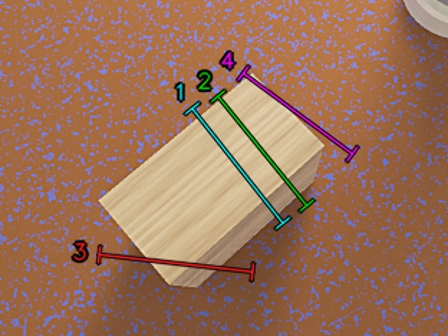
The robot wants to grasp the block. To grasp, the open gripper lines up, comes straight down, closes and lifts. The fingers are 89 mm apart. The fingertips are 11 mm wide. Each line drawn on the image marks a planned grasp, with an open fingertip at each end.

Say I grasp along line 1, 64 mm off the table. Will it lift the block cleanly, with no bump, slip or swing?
Yes
